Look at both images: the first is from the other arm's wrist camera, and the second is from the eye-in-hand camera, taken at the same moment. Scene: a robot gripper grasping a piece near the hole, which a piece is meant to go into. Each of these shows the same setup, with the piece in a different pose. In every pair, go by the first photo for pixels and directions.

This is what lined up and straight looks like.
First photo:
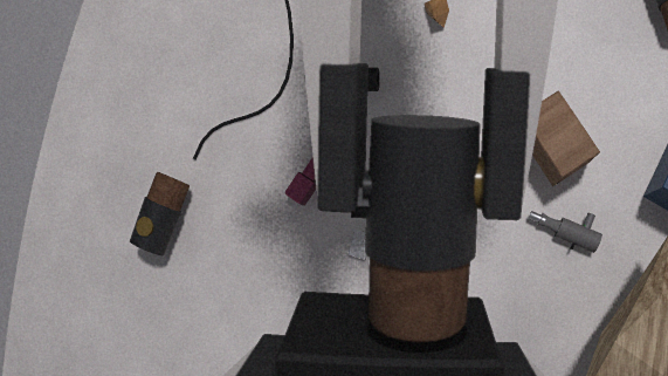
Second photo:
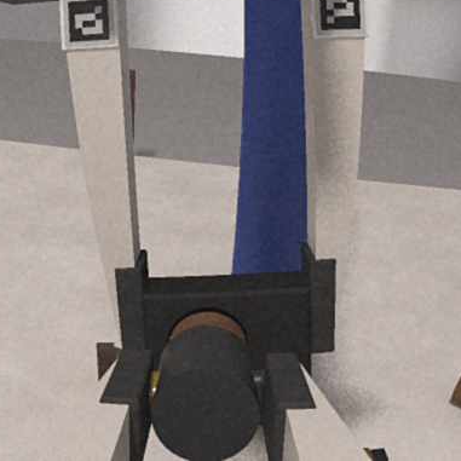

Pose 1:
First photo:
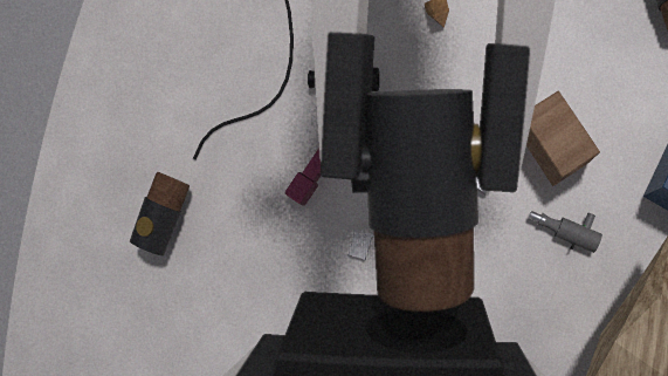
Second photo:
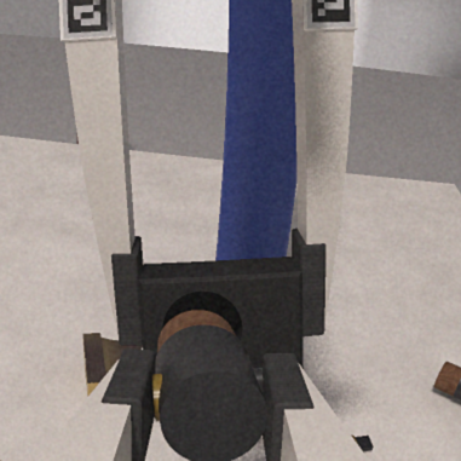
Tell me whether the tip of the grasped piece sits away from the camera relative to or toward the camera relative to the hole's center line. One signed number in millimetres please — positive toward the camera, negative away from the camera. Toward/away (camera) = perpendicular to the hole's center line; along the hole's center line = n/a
-2.6
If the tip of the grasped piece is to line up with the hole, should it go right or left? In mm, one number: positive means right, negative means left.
-1.8
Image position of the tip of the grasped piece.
(425,293)
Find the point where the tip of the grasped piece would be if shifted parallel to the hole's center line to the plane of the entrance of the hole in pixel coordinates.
(424,324)
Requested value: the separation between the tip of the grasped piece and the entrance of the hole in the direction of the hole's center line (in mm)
8.9 mm
